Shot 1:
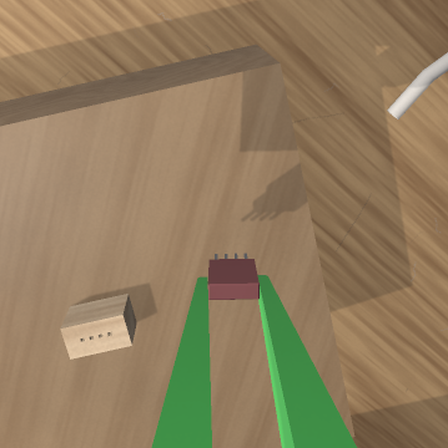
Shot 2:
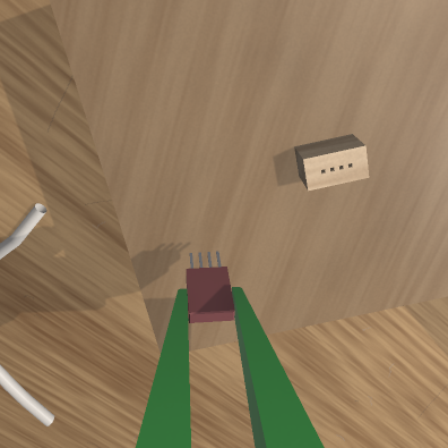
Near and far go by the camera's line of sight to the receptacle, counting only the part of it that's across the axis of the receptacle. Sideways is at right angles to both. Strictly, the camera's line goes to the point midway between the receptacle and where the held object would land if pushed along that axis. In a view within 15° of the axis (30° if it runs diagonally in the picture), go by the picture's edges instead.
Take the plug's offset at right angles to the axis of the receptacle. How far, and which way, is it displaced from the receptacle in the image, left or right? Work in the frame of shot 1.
32.5 mm right
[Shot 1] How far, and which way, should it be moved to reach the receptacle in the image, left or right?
32.5 mm left
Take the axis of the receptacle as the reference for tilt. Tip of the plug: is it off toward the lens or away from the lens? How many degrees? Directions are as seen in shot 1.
Away from the lens, 9°
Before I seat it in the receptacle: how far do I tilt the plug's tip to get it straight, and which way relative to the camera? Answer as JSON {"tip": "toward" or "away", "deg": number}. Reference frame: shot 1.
{"tip": "toward", "deg": 9}
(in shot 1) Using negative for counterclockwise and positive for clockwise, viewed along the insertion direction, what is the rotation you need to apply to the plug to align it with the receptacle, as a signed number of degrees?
-12°
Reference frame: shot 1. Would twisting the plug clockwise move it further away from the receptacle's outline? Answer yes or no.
Yes
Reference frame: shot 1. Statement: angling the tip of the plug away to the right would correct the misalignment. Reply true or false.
false
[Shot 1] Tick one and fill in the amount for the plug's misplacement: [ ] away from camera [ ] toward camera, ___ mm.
Toward camera, 29.9 mm
